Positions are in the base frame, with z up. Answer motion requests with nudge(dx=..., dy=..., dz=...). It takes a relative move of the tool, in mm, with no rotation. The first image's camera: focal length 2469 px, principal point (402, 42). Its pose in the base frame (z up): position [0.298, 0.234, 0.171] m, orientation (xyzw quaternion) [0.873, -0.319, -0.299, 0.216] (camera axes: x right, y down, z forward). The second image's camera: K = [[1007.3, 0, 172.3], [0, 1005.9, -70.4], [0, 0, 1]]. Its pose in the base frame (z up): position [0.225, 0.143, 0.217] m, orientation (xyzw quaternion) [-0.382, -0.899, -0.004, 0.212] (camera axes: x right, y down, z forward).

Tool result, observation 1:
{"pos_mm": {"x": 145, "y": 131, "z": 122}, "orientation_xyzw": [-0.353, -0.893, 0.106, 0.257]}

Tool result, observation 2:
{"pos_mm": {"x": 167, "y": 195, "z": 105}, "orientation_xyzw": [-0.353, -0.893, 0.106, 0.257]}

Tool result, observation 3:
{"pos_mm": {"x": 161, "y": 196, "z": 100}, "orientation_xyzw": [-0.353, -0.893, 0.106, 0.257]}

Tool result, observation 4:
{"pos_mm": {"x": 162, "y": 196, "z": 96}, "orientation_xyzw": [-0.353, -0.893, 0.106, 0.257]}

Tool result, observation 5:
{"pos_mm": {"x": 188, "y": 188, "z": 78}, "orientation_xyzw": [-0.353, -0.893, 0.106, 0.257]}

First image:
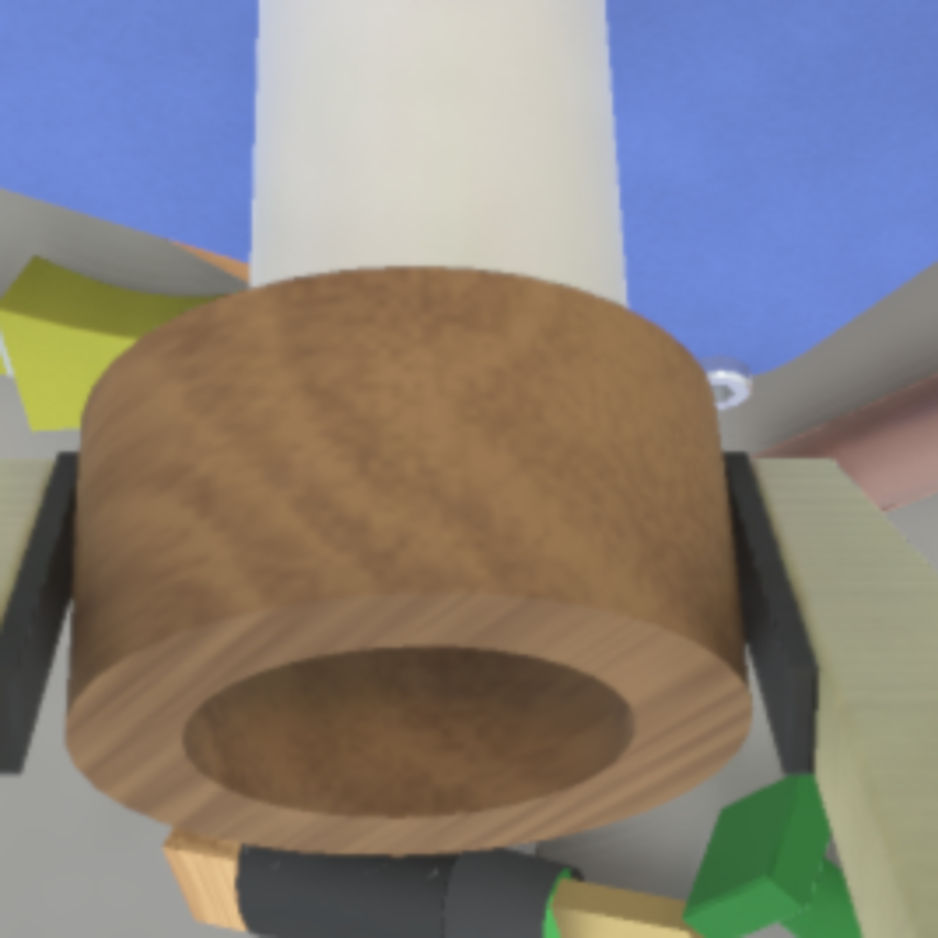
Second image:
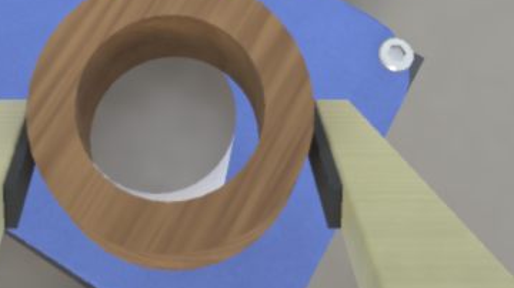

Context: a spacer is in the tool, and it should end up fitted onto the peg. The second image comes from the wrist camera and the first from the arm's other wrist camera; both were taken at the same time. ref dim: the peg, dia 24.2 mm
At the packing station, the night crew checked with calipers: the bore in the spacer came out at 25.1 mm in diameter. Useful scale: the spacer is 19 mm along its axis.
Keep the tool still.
nudge(dx=0, dy=0, dz=0)

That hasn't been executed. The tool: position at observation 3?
{"x": 161, "y": 196, "z": 100}

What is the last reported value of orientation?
[-0.353, -0.893, 0.106, 0.257]
